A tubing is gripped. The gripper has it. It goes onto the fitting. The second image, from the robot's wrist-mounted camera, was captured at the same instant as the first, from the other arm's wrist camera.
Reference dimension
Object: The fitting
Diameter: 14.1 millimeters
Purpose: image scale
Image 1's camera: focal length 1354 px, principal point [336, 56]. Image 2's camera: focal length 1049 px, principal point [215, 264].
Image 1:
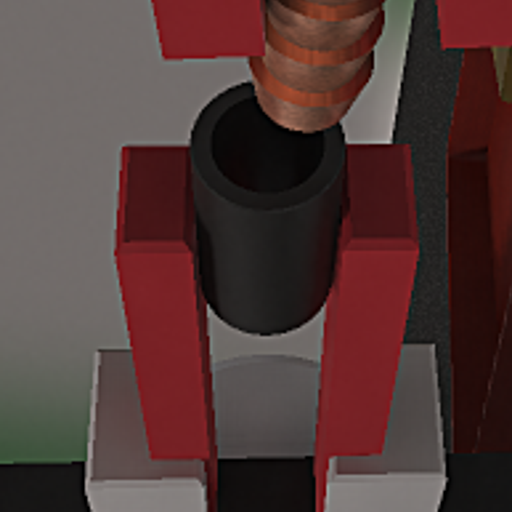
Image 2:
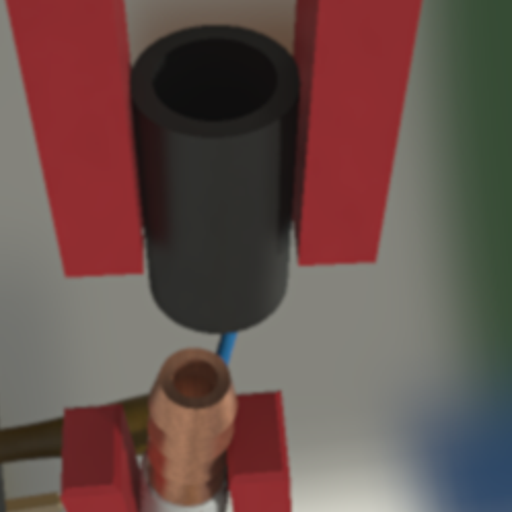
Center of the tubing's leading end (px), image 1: [267, 143]
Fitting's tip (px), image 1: [304, 91]
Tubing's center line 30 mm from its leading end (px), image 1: [266, 252]
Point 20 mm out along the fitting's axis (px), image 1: [287, 183]
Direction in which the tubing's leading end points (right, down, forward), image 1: [0.05, -0.58, -0.82]
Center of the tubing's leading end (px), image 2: [218, 278]
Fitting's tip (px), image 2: [195, 377]
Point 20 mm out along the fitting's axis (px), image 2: [202, 300]
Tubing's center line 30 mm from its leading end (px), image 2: [215, 121]
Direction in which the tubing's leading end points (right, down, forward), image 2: [0.01, 0.64, 0.77]
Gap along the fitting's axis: 18 mm
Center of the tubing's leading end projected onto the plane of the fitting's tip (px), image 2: [210, 350]
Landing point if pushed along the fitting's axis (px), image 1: [281, 55]

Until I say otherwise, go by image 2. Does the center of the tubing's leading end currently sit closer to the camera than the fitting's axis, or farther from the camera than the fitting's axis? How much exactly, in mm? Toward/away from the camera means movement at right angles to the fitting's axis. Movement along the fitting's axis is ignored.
Farther, 5 mm

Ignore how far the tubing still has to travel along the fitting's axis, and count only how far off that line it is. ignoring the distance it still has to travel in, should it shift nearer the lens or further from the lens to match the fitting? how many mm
nearer the lens, 5 mm

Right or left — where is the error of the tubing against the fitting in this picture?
Right

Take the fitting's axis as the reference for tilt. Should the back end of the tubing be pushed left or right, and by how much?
Right, 5°

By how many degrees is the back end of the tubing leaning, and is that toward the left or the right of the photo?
5°, toward the left.

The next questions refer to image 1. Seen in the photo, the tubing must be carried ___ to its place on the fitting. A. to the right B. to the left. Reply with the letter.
A

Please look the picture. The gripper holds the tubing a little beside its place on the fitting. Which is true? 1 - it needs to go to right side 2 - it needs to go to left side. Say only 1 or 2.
1
